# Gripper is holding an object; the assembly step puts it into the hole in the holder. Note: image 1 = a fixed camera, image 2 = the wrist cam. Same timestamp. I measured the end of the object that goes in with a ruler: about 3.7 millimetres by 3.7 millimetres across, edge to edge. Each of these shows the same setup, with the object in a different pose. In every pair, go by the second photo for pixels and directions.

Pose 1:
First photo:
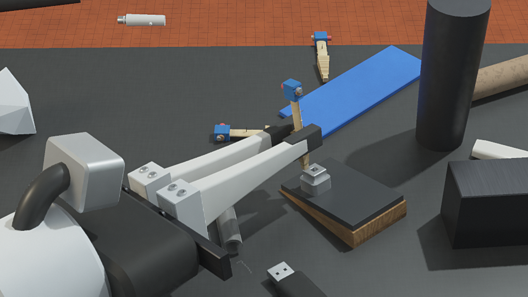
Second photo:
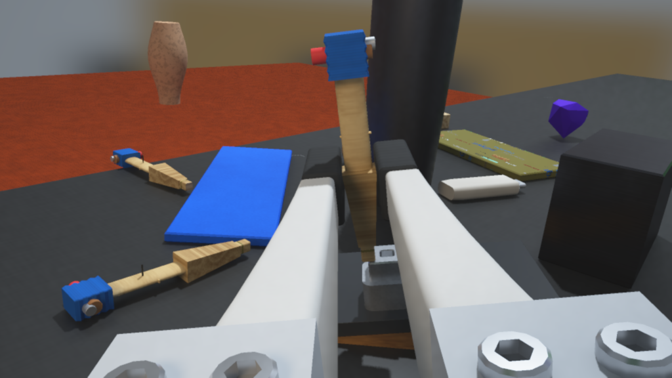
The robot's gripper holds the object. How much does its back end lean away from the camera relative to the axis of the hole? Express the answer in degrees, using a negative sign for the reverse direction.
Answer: -3
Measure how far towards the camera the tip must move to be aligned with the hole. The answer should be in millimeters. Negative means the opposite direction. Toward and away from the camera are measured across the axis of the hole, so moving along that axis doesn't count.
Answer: -2.9
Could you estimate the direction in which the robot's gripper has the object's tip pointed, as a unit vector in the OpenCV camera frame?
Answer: [0.12, 0.92, 0.37]

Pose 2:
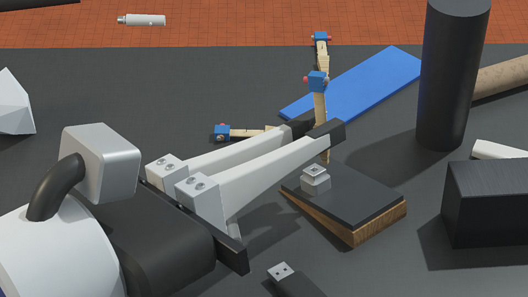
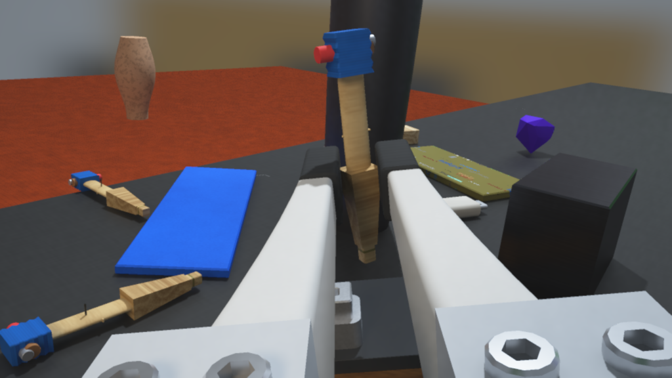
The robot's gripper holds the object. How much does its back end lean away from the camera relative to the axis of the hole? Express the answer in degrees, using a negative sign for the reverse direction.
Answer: 0
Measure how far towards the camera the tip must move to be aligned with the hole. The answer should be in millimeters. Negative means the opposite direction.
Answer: +0.1
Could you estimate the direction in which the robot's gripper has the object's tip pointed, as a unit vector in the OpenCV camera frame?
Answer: [0.10, 0.94, 0.33]

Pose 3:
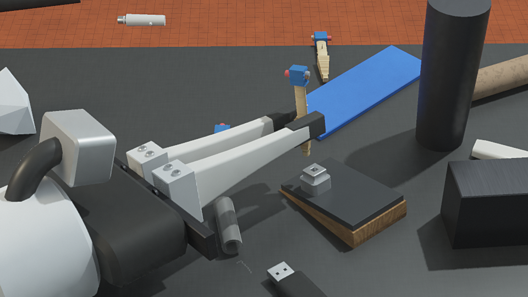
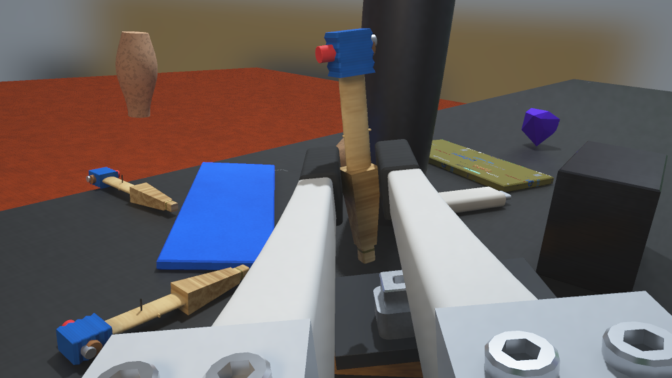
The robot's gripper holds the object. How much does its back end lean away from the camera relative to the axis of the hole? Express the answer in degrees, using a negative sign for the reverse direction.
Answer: 0
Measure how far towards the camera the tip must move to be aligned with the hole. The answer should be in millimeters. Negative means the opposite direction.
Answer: +1.2
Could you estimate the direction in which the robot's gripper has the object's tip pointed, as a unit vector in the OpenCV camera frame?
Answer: [0.09, 0.94, 0.33]
